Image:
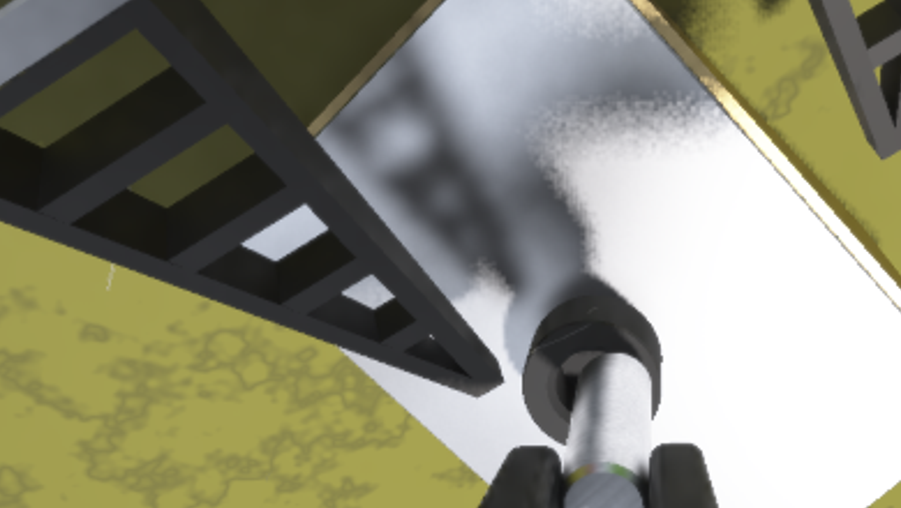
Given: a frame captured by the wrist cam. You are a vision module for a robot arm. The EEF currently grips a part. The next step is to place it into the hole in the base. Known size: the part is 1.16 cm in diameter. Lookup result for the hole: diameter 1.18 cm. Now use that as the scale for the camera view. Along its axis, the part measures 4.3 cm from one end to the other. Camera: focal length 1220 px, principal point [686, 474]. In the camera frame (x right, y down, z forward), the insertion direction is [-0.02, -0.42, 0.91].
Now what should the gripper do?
Shift the part 3.5 mm left and 2.3 mm away from the camera. Then slide it straight in.
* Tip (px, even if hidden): [614, 386]
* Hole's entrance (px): [591, 388]
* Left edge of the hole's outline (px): [555, 383]
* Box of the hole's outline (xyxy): [555, 353, 628, 422]
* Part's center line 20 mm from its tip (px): [610, 435]
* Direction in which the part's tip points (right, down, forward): [-0.02, -0.41, 0.91]
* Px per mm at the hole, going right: 6.3
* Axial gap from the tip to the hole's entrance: 3.9 mm
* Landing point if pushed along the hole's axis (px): [615, 377]
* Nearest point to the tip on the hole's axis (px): [590, 397]
